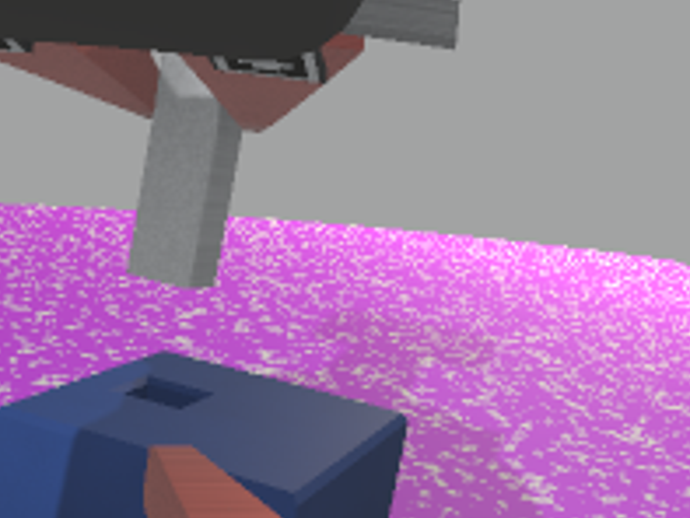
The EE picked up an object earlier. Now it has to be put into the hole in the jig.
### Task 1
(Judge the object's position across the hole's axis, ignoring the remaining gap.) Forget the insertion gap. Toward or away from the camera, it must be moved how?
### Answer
Away from the camera

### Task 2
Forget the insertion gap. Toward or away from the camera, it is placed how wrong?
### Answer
Too much toward the camera

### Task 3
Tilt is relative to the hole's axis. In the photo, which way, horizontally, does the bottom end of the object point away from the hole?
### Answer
Left

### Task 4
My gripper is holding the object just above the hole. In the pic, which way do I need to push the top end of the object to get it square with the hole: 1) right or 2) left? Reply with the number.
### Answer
2

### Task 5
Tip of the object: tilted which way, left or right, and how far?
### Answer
4° to the left
